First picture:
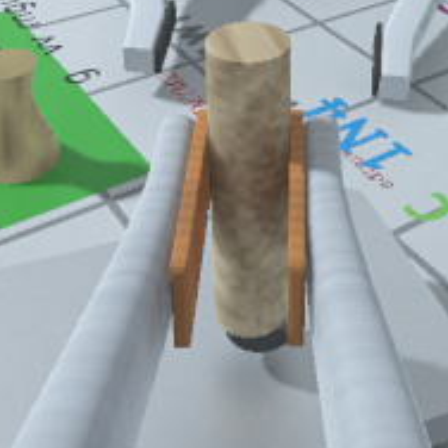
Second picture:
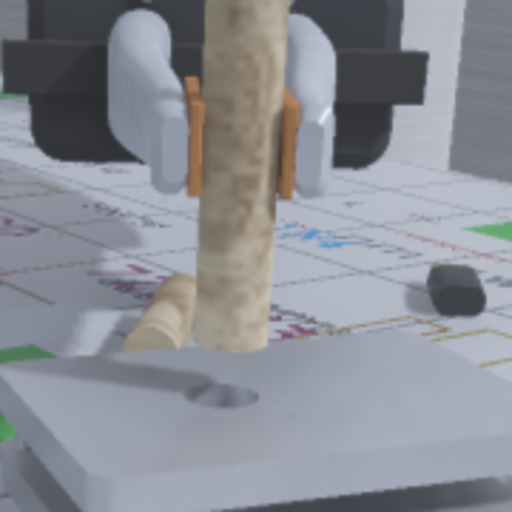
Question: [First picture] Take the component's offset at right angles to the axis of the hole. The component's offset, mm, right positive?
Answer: -1.9 mm
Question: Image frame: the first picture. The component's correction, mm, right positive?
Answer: 1.9 mm
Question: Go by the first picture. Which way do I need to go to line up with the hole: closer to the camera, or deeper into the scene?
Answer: Deeper into the scene.
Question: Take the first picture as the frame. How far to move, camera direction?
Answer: 4.8 mm away from the camera.
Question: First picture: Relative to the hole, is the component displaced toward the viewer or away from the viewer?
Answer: Toward the viewer
